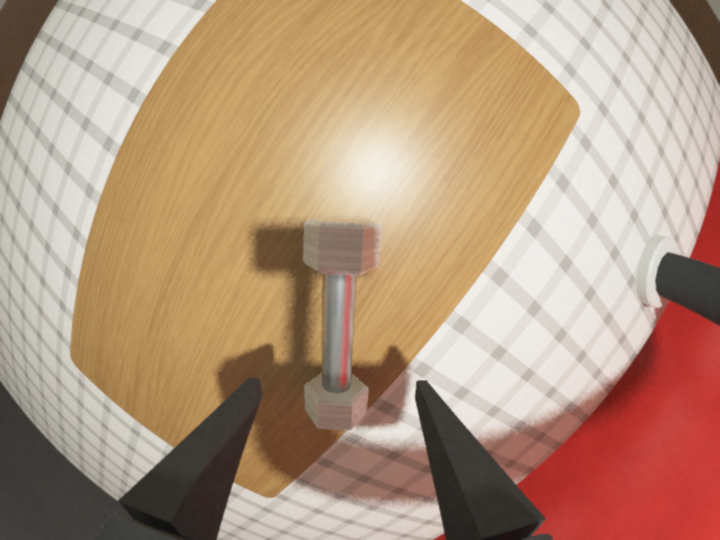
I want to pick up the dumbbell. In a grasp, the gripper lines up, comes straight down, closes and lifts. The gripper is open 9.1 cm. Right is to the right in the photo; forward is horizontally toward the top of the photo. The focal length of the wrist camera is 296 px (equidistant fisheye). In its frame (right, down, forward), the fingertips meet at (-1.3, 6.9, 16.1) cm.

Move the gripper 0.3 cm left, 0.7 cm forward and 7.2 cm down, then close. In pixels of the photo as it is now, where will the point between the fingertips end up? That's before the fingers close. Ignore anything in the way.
(338, 328)

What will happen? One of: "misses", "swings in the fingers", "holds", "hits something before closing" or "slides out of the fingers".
holds

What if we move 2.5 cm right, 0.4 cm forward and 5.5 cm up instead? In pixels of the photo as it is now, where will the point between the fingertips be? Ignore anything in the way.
(389, 455)

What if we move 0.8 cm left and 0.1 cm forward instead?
(323, 388)
